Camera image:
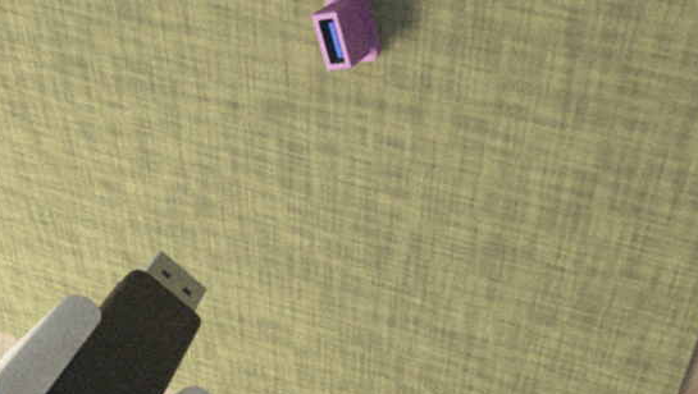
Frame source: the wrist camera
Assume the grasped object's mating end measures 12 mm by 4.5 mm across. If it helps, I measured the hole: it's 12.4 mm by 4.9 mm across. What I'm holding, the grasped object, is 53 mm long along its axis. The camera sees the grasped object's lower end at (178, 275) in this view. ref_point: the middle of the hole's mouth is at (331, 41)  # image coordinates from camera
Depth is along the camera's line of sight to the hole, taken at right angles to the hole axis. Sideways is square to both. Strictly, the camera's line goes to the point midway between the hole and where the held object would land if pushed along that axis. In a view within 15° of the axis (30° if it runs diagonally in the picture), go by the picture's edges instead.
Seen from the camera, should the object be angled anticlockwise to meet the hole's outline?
No
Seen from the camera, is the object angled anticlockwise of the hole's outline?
Yes
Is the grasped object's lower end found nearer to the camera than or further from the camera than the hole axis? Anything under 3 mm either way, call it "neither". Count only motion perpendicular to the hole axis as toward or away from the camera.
further
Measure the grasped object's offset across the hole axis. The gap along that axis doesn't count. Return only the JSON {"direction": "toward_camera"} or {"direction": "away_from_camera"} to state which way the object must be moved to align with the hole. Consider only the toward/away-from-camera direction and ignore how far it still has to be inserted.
{"direction": "toward_camera"}
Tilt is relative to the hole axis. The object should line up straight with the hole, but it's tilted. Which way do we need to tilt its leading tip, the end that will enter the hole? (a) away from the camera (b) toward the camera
b
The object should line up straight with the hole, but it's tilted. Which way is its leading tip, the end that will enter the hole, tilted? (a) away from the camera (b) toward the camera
a
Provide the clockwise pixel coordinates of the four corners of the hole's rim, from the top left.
(317, 20), (333, 17), (345, 62), (330, 64)
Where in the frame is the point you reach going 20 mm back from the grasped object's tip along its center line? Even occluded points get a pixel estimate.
(144, 327)
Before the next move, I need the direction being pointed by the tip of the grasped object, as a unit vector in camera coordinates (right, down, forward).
[0.00, -0.50, 0.86]
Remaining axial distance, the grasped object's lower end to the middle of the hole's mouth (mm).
87 mm
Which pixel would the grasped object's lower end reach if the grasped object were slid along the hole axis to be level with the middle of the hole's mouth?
(353, 119)
